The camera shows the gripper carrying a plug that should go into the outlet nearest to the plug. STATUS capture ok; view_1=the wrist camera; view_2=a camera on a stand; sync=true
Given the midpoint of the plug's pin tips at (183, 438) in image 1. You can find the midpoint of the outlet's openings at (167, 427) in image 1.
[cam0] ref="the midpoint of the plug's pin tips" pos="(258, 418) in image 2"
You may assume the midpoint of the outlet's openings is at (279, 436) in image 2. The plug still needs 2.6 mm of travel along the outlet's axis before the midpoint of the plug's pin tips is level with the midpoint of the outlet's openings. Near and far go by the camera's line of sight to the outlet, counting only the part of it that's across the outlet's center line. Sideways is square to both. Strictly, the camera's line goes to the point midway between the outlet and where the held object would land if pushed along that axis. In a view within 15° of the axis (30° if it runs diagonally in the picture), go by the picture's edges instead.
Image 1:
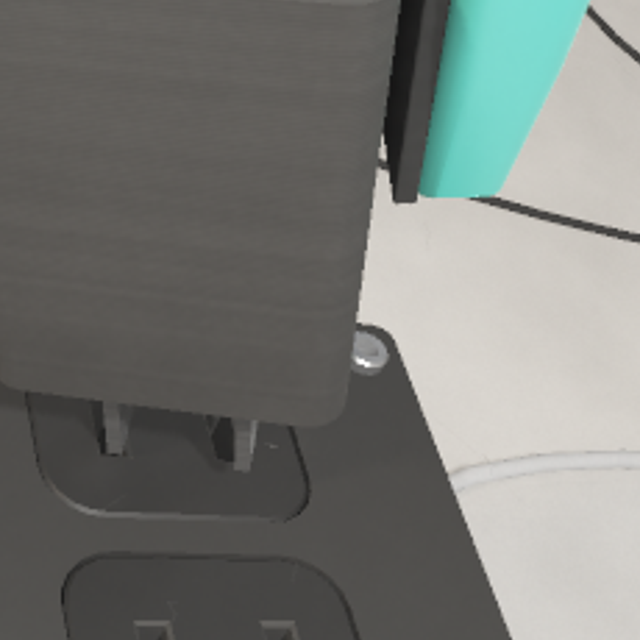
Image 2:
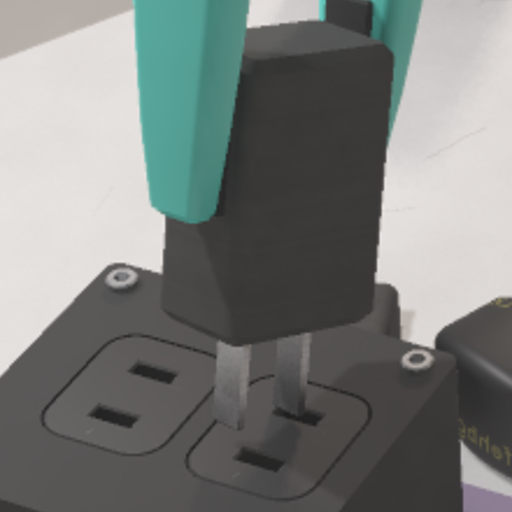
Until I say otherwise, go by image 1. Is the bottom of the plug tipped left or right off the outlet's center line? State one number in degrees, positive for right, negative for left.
16

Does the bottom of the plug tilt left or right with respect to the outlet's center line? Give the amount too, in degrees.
Right, 16°

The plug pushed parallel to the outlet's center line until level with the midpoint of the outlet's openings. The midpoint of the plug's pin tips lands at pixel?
(175, 455)

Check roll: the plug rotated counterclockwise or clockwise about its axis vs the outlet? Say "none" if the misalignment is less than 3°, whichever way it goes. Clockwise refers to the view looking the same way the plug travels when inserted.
Clockwise

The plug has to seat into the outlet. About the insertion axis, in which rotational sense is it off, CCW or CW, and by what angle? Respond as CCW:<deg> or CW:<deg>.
CW:21

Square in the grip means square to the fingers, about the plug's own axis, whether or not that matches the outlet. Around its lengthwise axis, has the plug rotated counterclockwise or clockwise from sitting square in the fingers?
Clockwise

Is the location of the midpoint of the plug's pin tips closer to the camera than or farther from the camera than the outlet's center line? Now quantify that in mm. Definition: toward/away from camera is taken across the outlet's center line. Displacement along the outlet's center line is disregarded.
Closer, 3.1 mm

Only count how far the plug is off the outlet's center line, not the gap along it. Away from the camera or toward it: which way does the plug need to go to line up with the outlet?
away

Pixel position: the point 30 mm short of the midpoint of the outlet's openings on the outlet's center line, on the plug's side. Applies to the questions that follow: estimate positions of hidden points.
(273, 210)

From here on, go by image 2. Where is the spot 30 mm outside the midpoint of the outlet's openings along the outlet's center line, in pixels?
(267, 287)

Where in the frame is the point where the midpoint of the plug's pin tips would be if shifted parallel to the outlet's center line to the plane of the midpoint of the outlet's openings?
(259, 430)

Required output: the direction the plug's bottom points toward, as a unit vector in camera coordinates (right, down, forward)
[-0.09, 0.97, 0.22]

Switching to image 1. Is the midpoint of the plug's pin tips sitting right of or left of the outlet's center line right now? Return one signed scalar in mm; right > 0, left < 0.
2.0

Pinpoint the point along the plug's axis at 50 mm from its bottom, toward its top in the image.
(175, 32)

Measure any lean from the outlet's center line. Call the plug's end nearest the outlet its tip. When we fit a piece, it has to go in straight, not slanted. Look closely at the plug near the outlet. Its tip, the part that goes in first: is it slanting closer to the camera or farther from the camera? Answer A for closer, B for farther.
B

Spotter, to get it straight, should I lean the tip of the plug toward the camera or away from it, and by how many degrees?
Toward the camera, 12°

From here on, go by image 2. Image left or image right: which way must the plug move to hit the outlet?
Image right

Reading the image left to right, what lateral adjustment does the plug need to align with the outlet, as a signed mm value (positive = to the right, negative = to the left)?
+3.2 mm
